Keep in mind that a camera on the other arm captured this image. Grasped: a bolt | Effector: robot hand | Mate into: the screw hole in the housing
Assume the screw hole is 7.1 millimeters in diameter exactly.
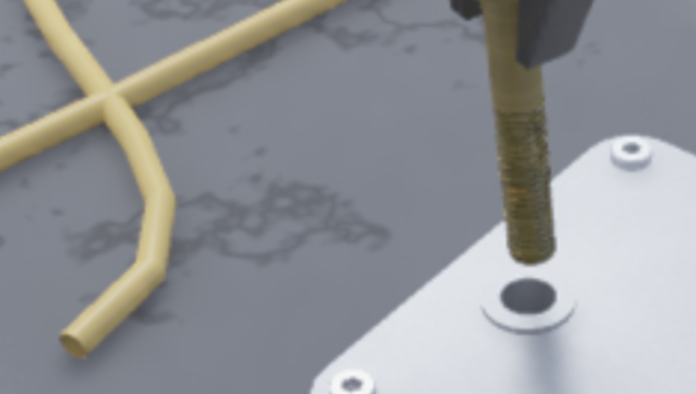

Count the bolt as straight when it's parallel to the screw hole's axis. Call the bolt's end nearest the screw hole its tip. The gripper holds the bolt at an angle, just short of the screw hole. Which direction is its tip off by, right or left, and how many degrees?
Right, 3 degrees

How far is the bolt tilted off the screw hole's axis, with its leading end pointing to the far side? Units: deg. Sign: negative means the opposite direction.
-1

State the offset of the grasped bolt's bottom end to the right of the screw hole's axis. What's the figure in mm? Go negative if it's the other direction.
0.6

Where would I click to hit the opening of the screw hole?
[528, 296]

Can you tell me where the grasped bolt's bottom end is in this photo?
[532, 251]

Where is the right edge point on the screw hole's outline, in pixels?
[557, 295]

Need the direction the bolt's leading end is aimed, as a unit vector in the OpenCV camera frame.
[0.06, 0.69, 0.73]

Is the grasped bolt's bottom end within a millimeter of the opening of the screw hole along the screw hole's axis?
no

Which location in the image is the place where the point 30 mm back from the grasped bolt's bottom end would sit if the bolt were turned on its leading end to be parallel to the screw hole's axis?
[528, 34]

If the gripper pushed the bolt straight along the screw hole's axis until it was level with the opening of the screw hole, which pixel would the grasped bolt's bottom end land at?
[533, 298]

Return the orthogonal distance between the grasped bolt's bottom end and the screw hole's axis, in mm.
0.7 mm
